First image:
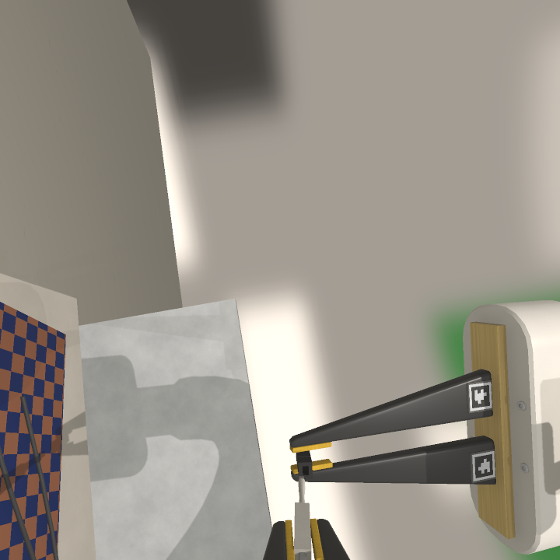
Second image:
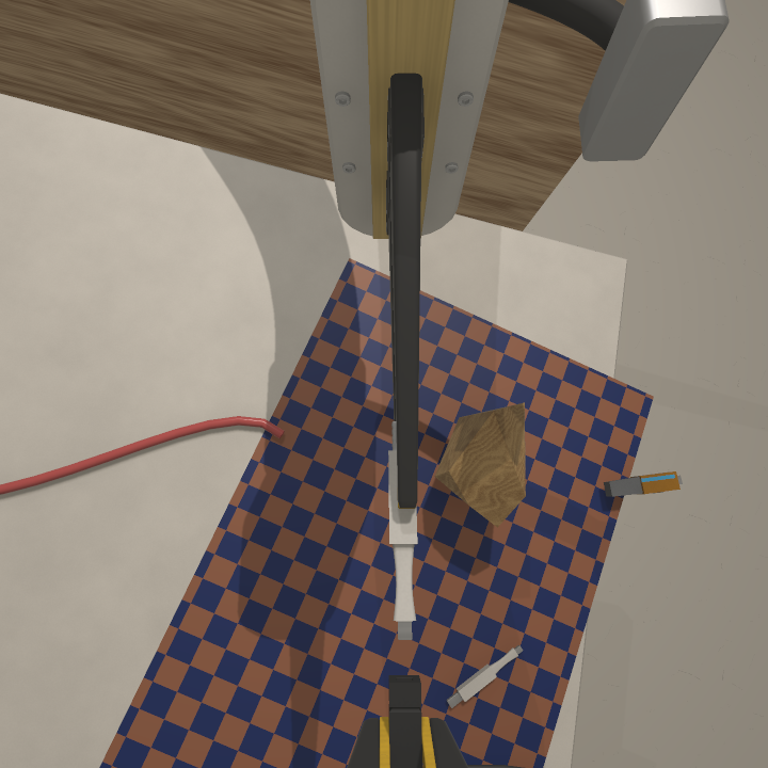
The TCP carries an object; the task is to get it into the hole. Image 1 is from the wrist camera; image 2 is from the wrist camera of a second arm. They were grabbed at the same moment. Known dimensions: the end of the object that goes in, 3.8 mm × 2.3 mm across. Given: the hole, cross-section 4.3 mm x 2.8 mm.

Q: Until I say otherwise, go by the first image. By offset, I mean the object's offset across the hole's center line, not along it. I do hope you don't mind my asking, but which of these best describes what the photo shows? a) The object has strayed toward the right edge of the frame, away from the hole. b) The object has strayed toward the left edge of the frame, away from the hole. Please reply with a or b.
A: b
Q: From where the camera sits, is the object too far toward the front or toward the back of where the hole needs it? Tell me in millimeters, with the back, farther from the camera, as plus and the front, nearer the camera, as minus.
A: -0.6 mm
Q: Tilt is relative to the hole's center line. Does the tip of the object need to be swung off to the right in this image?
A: No.
